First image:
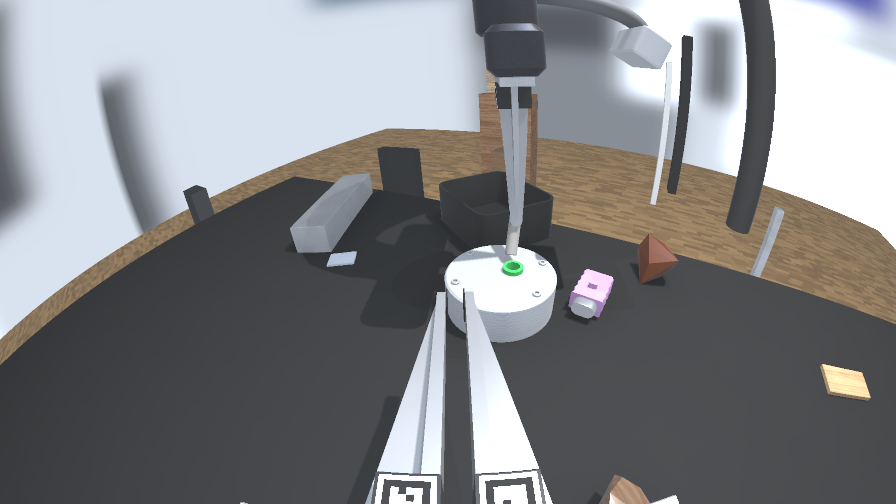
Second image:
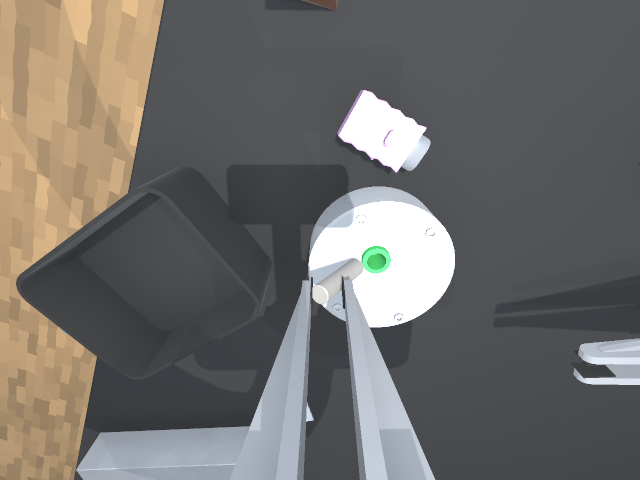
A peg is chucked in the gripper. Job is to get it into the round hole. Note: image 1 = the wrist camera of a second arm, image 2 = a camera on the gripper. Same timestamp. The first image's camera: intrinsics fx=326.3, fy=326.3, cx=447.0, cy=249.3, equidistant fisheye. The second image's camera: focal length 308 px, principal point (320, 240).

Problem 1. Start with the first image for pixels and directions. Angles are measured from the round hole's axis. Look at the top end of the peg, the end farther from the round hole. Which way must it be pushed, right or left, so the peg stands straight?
Left

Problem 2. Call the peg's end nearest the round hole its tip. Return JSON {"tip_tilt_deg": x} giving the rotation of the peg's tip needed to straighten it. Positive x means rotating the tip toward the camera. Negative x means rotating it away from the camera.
{"tip_tilt_deg": -31}

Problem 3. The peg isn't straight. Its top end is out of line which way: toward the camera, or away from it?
away

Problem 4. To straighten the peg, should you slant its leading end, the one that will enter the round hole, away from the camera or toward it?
away

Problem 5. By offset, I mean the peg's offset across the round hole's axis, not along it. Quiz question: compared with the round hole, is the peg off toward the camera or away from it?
Away from it

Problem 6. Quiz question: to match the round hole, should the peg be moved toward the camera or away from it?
Toward it

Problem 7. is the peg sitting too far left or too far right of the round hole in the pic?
too far left
